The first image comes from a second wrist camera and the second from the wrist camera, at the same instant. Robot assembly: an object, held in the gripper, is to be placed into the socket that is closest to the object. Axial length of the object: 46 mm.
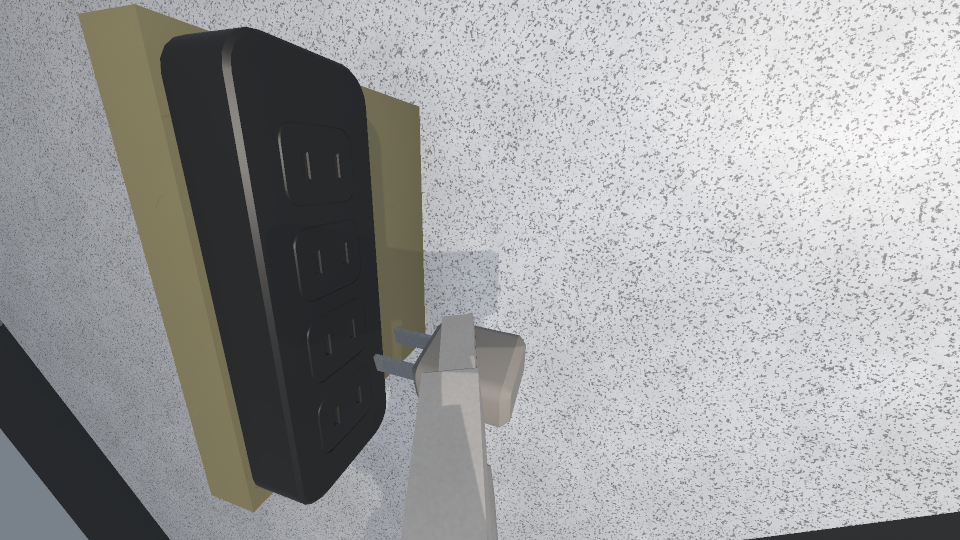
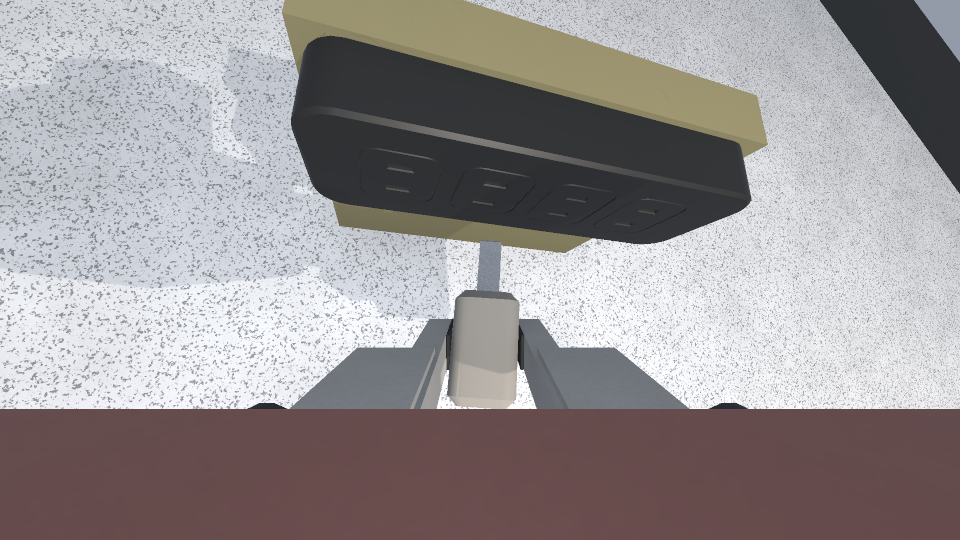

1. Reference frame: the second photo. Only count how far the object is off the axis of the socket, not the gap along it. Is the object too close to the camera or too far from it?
Too close

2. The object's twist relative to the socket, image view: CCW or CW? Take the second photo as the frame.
CCW

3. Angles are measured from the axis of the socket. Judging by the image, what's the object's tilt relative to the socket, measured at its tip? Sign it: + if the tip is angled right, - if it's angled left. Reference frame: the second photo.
3°
